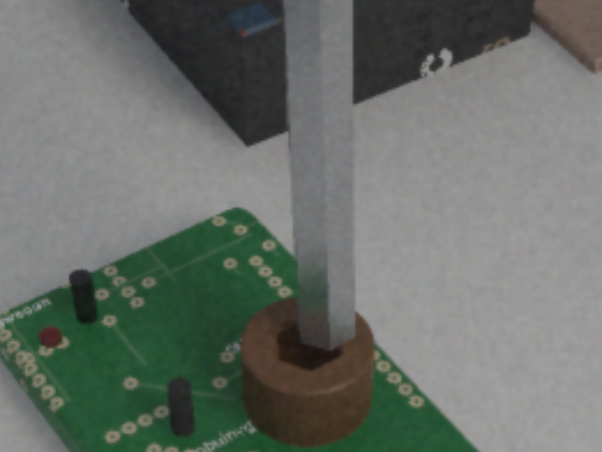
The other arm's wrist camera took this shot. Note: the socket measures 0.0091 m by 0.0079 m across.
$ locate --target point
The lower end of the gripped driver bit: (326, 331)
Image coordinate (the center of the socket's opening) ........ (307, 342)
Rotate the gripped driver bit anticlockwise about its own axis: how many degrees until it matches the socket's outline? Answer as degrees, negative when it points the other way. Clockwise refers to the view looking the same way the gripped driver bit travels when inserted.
-2

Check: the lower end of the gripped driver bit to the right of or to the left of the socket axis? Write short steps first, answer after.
Tip at (326, 331), socket at (307, 342)
Gap along the axis ≈ 0.3 mm
Pushed straight in, it lands at (326, 333)
Its miss has a component of 18.7 px to the right
Scale that way ≈ 7.6 px/mm
Offset = 18.7 / 7.6 = 2.5 mm
So: Right

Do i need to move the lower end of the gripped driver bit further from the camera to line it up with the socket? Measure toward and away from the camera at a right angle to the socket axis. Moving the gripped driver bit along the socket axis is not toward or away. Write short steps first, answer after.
Tip at (326, 331), socket at (307, 342)
Gap along the axis ≈ 0.3 mm
Pushed straight in, it lands at (326, 333)
Its miss has a component of 8.9 px further from the camera
Scale that way ≈ 5.62 px/mm
Offset = 8.9 / 5.62 = 1.6 mm
So: No

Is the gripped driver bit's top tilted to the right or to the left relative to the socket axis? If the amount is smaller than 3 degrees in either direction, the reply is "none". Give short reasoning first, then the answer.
Tip at (326, 331)
30 mm back along its center line: (320, 140)
If it were straight, that would be at (330, 148)
The difference has a component of 10.3 px to the left
At about 8.74 px/mm, that's 10.3 / 8.74 = 1.2 mm
Its top leans asin(1.2 / 30) = 2° that way, so its tip points to the right
So: none

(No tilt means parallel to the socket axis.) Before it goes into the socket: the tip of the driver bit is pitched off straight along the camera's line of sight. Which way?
Toward the lens

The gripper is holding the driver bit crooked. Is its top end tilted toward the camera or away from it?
away
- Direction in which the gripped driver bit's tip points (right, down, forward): [0.04, 0.60, 0.80]
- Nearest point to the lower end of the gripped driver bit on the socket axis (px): (307, 340)
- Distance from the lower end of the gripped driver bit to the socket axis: 2.9 mm
